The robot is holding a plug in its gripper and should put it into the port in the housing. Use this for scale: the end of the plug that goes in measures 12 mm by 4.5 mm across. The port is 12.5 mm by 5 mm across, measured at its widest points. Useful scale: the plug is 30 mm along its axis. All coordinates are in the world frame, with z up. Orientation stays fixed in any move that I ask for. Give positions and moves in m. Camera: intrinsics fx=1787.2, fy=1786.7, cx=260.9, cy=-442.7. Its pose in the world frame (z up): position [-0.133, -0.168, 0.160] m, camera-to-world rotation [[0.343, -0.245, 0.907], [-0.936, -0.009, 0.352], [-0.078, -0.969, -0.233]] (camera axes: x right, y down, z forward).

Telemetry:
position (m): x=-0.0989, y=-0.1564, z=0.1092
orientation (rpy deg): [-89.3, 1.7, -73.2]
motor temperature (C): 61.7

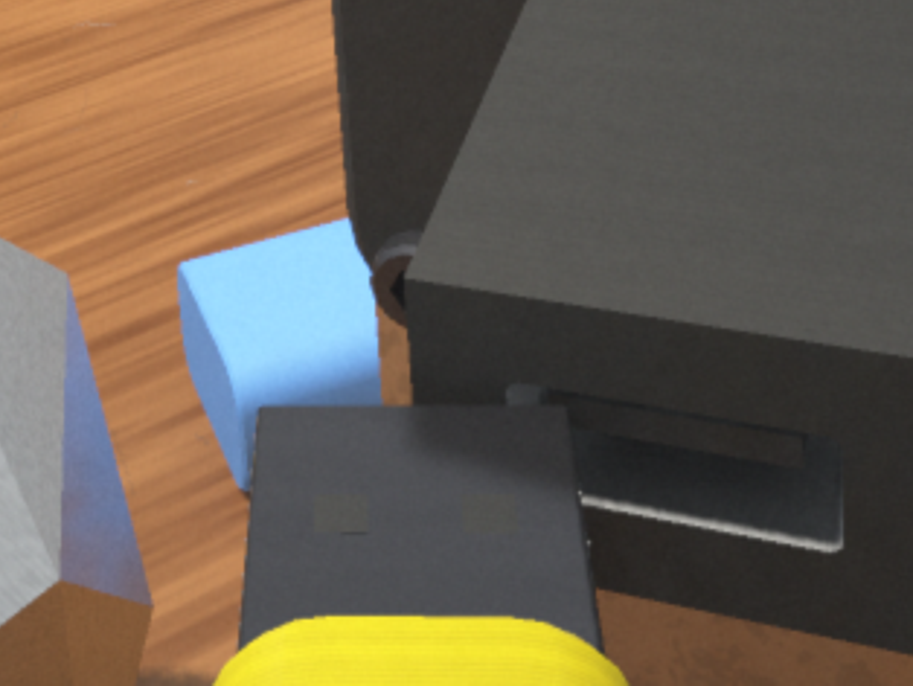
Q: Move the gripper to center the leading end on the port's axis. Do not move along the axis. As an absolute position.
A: x=-0.0989, y=-0.1660, z=0.1091
